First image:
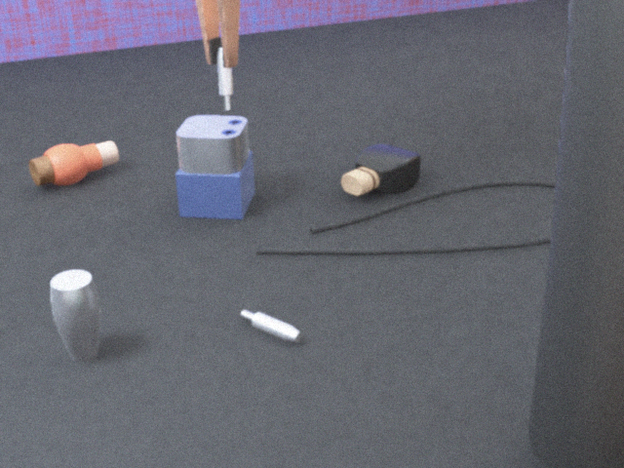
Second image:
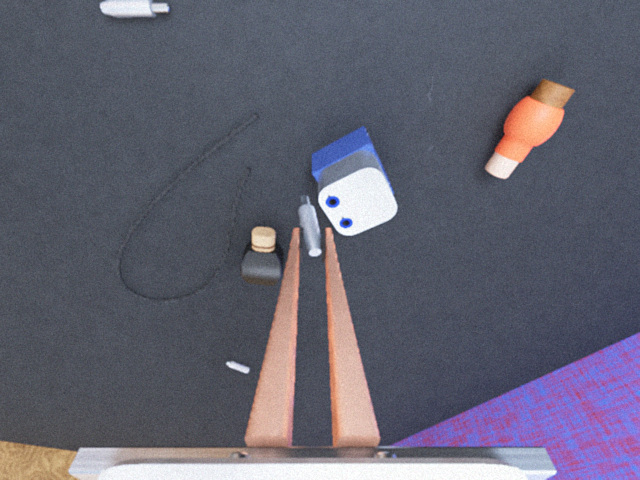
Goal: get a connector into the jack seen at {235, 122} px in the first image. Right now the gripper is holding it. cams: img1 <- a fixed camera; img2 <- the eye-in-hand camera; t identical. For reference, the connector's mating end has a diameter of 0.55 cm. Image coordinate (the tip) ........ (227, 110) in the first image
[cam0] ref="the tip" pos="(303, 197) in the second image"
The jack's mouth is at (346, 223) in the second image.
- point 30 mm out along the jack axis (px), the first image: (232, 82)
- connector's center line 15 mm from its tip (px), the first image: (226, 88)
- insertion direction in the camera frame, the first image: [0.02, 0.89, 0.46]
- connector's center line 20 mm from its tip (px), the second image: (308, 221)
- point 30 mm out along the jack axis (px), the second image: (349, 250)
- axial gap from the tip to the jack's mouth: 26 mm
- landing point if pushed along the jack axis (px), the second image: (304, 176)
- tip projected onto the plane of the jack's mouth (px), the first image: (230, 146)
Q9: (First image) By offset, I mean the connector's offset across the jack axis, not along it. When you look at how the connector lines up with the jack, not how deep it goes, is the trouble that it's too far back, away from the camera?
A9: No
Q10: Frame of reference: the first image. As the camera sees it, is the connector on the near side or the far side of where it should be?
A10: the near side
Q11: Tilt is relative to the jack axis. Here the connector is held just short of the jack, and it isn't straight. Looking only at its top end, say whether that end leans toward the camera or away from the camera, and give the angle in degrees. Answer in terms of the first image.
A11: Away from the camera, 14°
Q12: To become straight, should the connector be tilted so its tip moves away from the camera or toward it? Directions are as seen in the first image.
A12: It should be tilted so its tip moves away from the camera.
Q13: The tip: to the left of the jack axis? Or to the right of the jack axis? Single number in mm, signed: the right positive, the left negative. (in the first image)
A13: -5
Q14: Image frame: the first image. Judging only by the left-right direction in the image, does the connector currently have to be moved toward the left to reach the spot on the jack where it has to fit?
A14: No
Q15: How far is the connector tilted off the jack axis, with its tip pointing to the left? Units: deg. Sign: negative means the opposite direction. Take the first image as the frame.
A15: 0
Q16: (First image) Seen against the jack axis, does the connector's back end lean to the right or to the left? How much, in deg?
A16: 0°
